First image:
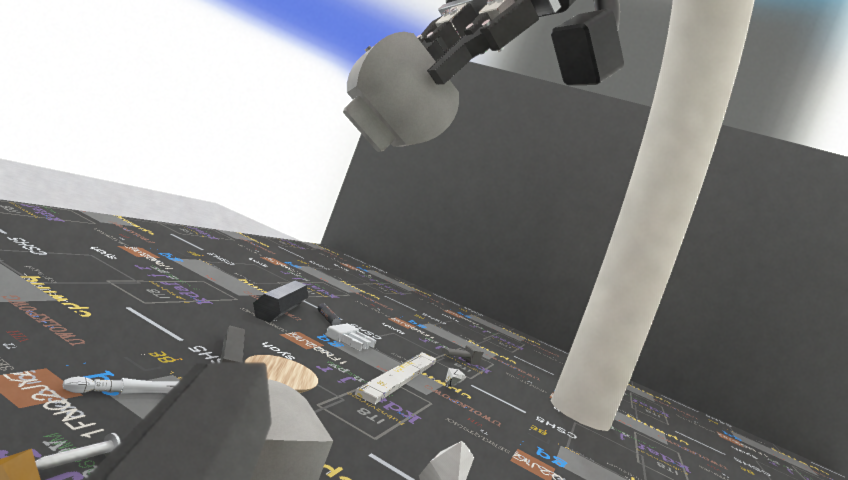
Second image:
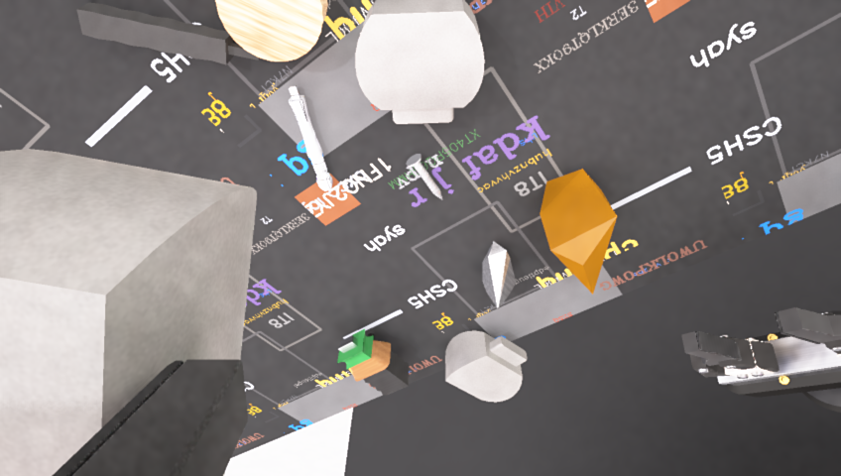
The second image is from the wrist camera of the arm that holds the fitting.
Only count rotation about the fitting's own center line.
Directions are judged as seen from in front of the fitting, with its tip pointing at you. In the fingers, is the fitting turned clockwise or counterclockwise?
counterclockwise
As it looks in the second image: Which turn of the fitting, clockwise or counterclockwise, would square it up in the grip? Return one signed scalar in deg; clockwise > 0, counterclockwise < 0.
-11
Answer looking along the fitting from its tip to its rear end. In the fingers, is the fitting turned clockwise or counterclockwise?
counterclockwise
